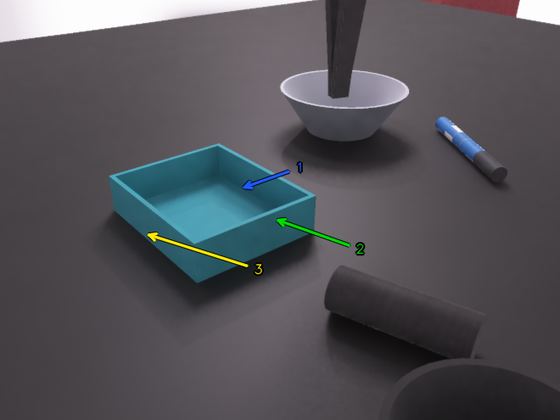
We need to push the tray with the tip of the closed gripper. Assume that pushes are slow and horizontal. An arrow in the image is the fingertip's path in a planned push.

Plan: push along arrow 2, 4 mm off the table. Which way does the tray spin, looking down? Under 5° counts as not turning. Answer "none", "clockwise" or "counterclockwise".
counterclockwise

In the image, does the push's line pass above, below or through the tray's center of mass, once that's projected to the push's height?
Above it

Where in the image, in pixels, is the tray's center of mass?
[209, 209]

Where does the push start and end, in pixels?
From [348, 245] to [278, 220]
